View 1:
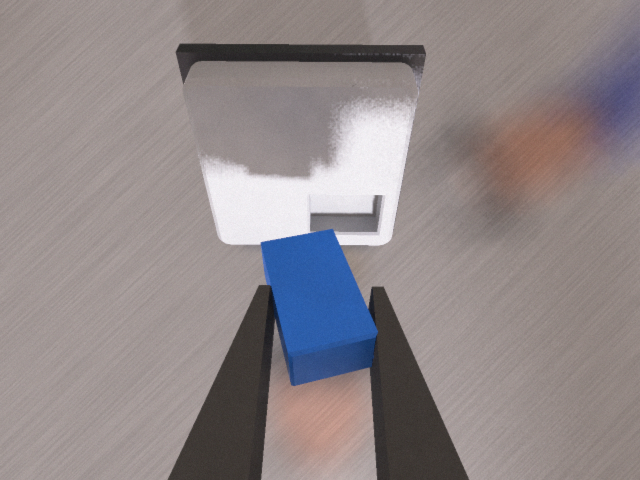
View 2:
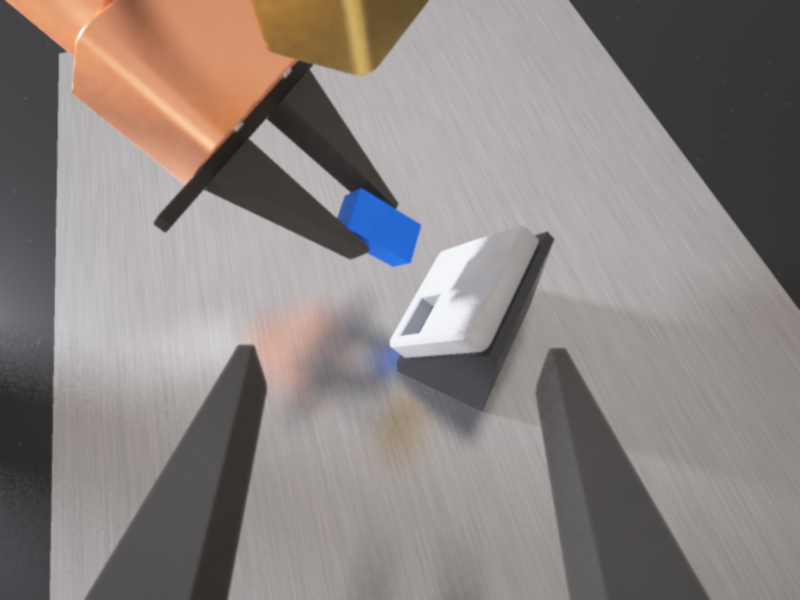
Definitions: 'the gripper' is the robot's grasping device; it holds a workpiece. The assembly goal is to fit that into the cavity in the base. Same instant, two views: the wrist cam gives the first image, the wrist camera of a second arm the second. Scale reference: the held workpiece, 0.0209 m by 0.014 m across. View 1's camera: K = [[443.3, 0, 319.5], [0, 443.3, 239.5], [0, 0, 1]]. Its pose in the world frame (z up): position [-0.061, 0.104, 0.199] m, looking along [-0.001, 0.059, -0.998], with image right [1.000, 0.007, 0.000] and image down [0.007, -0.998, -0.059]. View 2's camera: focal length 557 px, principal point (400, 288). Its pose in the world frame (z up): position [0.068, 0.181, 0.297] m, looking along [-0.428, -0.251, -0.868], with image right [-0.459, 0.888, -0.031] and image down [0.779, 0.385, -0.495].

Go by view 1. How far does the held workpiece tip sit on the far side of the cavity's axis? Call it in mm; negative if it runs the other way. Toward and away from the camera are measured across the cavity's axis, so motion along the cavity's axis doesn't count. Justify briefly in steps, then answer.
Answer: View 1: tip at (297, 251), cavity at (344, 215)
View 2: tip at (408, 246), cavity at (420, 313)
Let g be the gap along the axis, d the offset away from view 1's camera, and s the offset to the right in view 1
s ≈ -15.4 mm
In view 1 it looks 9.6 mm out along the axis: 0.7 g + 0.71 d + 0.05 s = 9.6
In view 2 it looks 25.8 mm out along the axis: 0.92 g + 0.36 d - 0.18 s = 25.8
Solving: g = 31.4 mm, d = -16.4 mm
Answer: -16.4
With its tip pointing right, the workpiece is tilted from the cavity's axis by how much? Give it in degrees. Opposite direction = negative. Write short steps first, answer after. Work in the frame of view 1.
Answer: Tip at (297, 251)
30 mm back along its center line: (324, 333)
If it were straight, that would be at (292, 343)
The difference has a component of 32.4 px right
At about 4.07 px/mm, that's 32.4 / 4.07 = 8.0 mm
Its back end leans asin(8.0 / 30) = 15° that way, so its tip points left
Answer: -15
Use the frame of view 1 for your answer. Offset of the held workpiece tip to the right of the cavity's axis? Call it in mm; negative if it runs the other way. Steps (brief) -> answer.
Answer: Tip at (297, 251), cavity at (344, 215)
Gap along the axis ≈ 31.6 mm
Pushed straight in, it lands at (301, 180)
Its miss has a component of 43.6 px left
Scale that way ≈ 2.82 px/mm
Offset = 43.6 / 2.82 = 15.5 mm
Answer: -15.5
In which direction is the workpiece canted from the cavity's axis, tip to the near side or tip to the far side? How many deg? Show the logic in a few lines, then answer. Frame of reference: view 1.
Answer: If it were straight, the workpiece would be seen about 49° from end-on
It's seen about 45° from end-on
Its back end leans 49 - 45 = 4° to the near side, so its tip points to the far side
Answer: Far side, 4 degrees
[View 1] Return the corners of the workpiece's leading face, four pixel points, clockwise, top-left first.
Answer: (262, 241), (329, 229), (329, 259), (266, 272)
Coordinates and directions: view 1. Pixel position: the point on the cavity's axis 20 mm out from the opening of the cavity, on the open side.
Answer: (346, 257)
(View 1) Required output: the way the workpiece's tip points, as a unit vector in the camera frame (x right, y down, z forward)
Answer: [-0.26, -0.66, 0.71]
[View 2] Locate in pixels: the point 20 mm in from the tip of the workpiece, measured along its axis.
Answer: (376, 228)
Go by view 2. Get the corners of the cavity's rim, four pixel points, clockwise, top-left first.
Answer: (420, 296), (441, 292), (419, 332), (399, 335)
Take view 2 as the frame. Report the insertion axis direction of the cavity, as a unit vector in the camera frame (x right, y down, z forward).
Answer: [0.71, 0.61, 0.35]
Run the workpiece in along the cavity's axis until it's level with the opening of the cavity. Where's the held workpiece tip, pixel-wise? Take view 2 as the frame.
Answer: (451, 286)
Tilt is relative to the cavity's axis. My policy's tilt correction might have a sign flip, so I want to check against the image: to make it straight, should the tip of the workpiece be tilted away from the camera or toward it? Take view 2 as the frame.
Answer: The tip should be tilted toward the camera.
